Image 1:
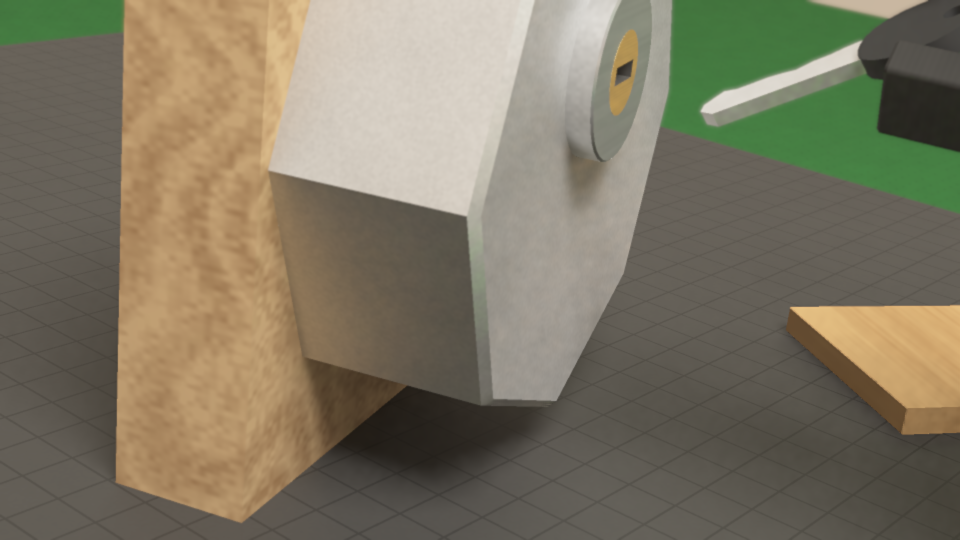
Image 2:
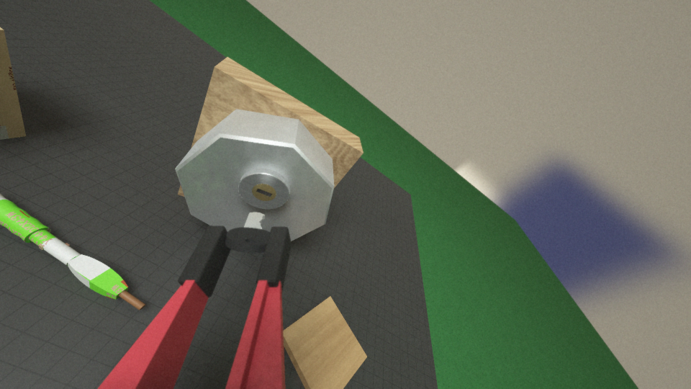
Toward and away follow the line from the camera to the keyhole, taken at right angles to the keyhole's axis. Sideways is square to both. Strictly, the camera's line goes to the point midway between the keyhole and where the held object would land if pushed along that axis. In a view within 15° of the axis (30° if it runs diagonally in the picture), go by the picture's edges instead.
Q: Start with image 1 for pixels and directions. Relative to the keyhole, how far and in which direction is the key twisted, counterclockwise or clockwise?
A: It's twisted 15° counterclockwise.
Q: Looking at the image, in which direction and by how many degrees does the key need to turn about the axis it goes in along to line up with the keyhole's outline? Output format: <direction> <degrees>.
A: clockwise 15
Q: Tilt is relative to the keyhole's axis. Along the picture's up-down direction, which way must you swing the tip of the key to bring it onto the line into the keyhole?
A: Upward
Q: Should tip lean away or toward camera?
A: toward
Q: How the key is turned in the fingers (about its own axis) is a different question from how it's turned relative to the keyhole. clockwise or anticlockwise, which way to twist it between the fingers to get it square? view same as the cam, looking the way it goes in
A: anticlockwise
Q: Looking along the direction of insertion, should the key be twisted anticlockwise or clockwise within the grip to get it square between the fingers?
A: anticlockwise
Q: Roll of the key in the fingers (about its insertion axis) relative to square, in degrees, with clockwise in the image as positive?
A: 12°
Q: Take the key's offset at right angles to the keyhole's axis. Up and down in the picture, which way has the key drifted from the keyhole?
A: Down
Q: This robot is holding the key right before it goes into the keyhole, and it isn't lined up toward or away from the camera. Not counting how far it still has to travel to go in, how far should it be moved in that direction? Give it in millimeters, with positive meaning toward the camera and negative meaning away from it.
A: +1.3 mm
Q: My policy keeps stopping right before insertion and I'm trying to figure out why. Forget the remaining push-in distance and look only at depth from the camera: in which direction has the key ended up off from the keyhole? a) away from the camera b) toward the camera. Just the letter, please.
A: a
